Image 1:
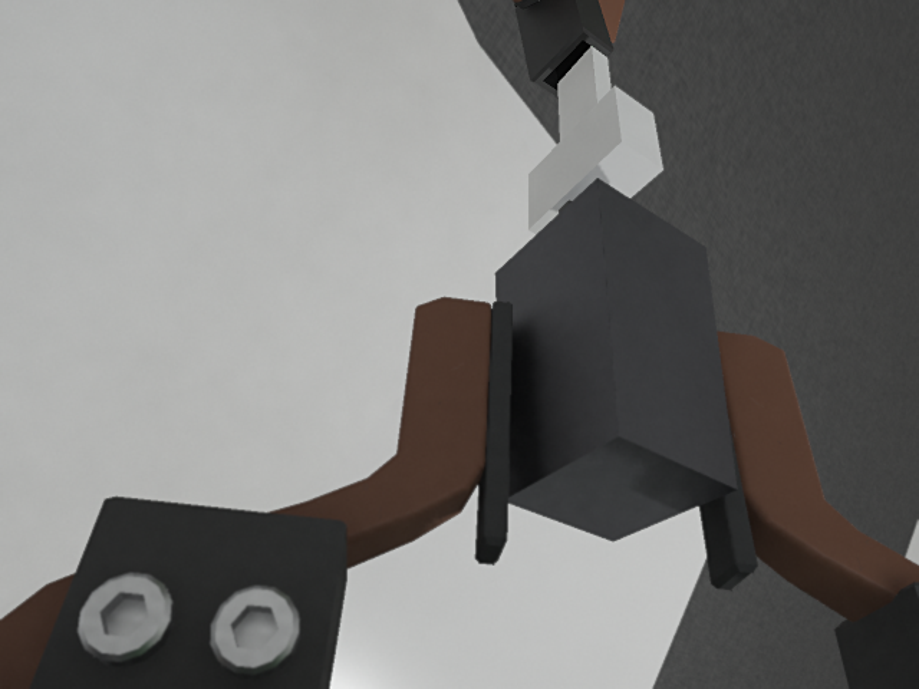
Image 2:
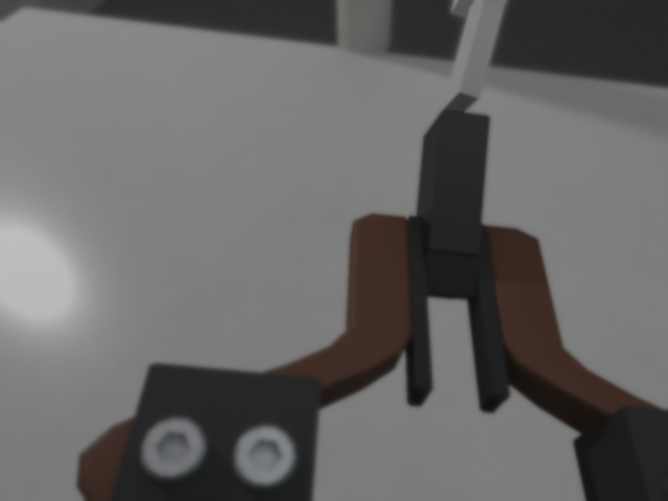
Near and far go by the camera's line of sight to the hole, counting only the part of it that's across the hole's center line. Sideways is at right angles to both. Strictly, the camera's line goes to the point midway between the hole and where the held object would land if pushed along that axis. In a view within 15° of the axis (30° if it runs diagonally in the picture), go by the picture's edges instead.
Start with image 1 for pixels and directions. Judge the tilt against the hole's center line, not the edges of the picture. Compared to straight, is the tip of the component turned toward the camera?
No

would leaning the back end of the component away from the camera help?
yes

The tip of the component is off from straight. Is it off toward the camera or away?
away

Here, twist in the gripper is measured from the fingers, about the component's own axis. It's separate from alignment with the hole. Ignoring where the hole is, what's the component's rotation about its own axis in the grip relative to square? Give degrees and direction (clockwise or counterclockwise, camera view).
27.2° clockwise

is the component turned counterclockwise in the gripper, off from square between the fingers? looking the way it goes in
no

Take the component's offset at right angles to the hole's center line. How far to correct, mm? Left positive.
1.3 mm

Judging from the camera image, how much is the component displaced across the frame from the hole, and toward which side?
1.3 mm toward the right

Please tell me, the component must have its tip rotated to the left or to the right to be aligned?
To the left.

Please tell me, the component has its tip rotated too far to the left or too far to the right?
Too far to the right.

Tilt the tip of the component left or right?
Left

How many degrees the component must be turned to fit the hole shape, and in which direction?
4.0° clockwise

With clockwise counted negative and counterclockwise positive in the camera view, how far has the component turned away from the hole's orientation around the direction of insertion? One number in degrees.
+4.0°

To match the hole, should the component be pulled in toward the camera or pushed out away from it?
Pushed out

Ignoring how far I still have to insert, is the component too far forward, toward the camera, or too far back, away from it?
It's too far forward.

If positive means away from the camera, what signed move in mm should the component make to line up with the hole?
+0.9 mm
